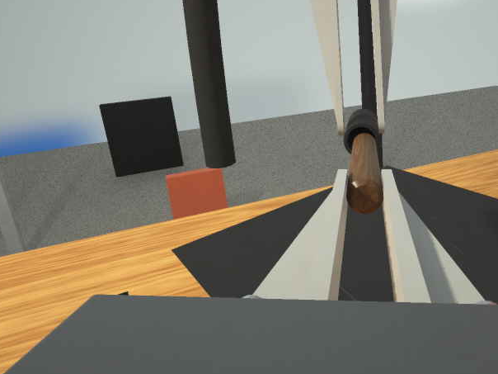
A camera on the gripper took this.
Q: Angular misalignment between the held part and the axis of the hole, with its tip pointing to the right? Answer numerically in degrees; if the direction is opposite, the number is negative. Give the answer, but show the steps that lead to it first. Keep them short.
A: Tip at [364, 143]
50 mm back along its center line: [364, 165]
If it were straight, that would be at [363, 167]
The difference has a component of 1.4 px to the right
At about 2.03 px/mm, that's 1.4 / 2.03 = 0.7 mm
Its rear end leans asin(0.7 / 50) = 1° that way, so its tip points to the left
So: -1
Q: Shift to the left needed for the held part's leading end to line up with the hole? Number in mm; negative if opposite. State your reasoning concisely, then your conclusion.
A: Tip at [364, 143], hole at [361, 140]
Gap along the axis ≈ 5.1 mm
Pushed straight in, it lands at [364, 141]
Its miss has a component of 3.1 px to the right
Scale that way ≈ 1.58 px/mm
Offset = 3.1 / 1.58 = 2.0 mm
So: 2.0
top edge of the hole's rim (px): [361, 126]
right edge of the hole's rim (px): [375, 141]
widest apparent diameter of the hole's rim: 28 px
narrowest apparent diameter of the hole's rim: 27 px
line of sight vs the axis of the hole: 13°
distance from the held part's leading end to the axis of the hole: 2.1 mm
